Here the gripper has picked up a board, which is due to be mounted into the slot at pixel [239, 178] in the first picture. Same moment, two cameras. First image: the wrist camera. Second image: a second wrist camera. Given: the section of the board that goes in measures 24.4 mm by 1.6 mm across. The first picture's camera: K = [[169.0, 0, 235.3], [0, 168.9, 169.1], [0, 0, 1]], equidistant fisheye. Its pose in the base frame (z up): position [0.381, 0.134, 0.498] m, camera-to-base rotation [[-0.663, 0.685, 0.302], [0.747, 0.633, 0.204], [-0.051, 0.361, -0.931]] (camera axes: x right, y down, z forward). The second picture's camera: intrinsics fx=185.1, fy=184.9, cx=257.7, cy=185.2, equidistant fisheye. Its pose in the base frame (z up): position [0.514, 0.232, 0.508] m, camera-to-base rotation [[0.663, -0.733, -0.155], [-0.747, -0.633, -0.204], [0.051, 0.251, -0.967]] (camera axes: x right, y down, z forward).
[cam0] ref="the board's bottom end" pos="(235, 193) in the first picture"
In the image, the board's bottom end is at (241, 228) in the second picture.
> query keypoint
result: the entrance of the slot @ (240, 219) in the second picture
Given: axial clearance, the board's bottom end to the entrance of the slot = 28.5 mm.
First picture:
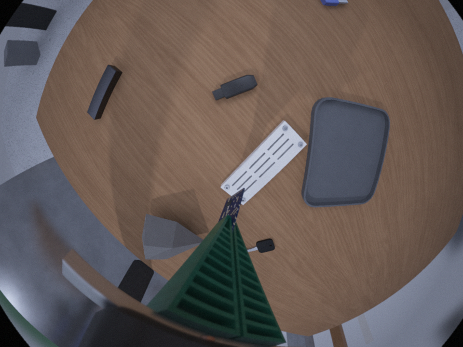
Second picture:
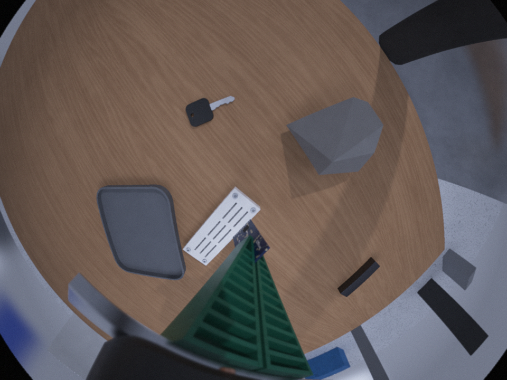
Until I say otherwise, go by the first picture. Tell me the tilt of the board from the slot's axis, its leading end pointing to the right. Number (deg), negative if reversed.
8.2

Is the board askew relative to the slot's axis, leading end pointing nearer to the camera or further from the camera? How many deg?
10.5° nearer

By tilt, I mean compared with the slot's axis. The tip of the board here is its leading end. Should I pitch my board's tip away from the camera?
Yes.

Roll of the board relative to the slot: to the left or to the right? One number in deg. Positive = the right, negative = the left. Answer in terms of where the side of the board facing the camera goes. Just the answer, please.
4.2
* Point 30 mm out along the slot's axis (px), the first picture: (238, 191)
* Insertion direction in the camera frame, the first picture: [0.05, -0.36, 0.93]
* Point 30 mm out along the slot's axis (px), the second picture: (239, 232)
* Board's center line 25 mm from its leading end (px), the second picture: (245, 237)
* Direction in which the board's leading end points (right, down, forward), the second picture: [-0.21, -0.08, 0.98]
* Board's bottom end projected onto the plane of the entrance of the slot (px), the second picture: (242, 216)
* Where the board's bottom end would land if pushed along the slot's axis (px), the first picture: (237, 181)

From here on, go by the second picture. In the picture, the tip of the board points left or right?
left

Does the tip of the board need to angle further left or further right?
Further right
